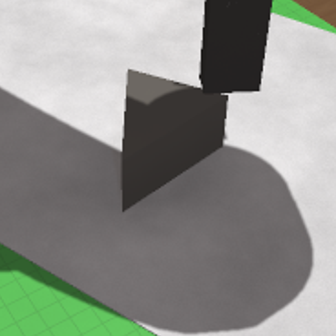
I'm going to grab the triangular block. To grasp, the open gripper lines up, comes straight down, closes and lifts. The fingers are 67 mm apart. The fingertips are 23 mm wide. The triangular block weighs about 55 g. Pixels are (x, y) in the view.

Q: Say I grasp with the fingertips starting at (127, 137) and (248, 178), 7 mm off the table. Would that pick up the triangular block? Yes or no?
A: No
